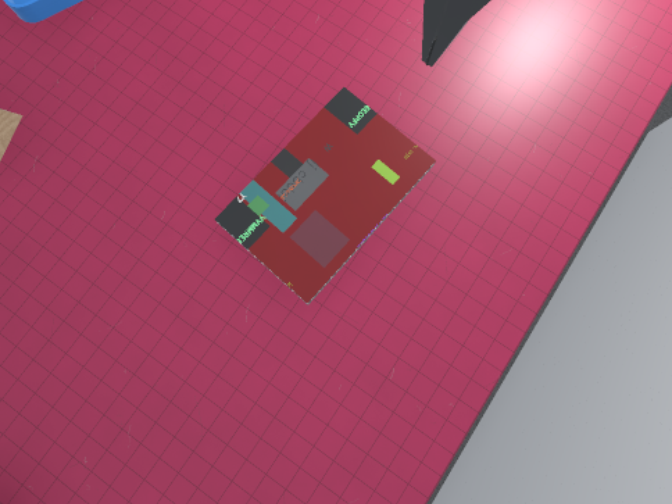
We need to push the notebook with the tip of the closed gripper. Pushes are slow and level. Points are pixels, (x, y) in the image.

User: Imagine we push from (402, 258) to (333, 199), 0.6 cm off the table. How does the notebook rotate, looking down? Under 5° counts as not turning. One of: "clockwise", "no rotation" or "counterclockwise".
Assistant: no rotation
